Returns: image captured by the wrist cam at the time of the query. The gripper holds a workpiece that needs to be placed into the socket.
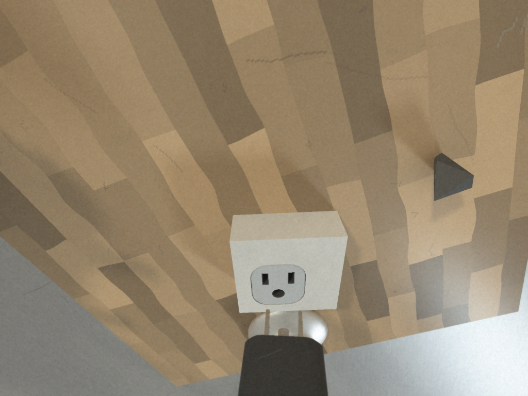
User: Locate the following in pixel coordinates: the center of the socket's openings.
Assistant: (278, 285)
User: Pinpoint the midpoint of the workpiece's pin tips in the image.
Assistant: (283, 322)
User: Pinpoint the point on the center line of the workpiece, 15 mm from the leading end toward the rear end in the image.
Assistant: (283, 359)
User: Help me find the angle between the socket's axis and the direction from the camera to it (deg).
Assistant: 50
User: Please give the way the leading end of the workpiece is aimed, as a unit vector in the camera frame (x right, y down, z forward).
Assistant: [0.07, -0.54, 0.84]
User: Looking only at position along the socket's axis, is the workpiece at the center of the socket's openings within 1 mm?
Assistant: no
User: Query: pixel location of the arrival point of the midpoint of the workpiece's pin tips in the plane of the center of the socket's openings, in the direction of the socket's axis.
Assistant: (279, 276)
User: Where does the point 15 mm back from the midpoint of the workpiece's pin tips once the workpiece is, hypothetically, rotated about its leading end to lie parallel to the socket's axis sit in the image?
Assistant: (287, 359)
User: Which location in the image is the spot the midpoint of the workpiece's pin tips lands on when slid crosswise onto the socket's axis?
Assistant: (281, 331)
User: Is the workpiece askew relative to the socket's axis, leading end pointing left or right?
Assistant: right
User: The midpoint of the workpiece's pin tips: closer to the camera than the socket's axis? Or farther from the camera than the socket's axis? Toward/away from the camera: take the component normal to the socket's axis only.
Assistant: closer
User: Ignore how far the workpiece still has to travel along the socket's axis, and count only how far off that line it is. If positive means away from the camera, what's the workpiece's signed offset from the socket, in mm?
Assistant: -6 mm
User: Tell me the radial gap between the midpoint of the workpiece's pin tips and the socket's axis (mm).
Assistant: 7
